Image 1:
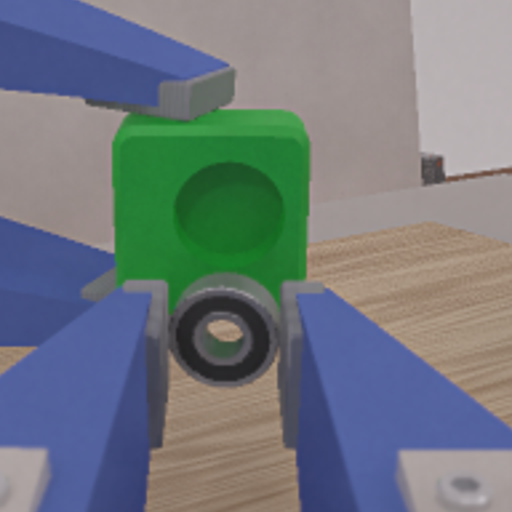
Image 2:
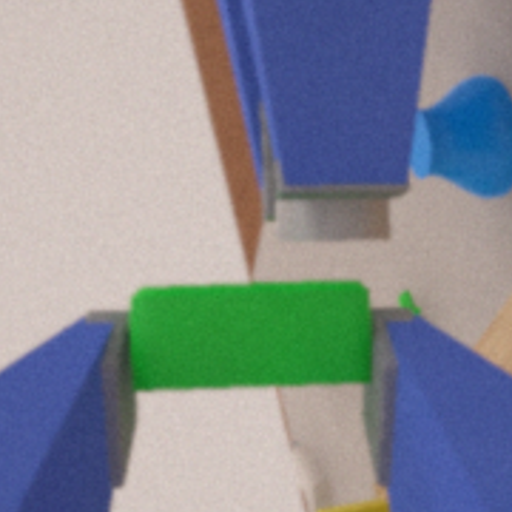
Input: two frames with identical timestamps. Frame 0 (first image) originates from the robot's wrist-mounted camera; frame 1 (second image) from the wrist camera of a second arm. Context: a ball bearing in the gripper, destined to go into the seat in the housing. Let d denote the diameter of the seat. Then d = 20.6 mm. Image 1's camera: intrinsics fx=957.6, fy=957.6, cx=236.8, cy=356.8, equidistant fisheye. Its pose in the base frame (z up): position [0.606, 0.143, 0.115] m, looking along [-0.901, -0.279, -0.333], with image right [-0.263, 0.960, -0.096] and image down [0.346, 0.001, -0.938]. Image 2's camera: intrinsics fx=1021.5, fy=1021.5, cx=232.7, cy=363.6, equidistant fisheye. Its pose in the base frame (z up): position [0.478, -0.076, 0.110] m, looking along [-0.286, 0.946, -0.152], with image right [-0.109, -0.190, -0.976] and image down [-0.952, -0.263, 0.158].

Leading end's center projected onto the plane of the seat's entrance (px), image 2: [335, 287]
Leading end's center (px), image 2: [333, 240]
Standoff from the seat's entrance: 8.2 mm
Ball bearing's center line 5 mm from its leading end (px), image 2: [332, 211]
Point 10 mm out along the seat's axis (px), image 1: [229, 233]
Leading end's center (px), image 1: [227, 322]

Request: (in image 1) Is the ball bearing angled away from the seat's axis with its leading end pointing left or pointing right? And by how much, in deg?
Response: Right, 7°

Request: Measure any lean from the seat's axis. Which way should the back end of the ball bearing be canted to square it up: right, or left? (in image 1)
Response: It should be canted right.
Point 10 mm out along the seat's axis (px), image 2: [229, 233]

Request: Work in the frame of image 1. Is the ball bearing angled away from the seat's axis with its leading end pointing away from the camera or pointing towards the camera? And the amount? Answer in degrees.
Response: 0°
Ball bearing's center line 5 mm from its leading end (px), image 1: [224, 334]

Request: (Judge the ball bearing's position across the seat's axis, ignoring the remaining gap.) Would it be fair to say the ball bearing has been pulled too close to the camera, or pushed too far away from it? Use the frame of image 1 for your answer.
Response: pushed
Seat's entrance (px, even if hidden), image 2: [231, 291]
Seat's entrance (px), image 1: [229, 215]
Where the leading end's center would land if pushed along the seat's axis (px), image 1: [227, 305]
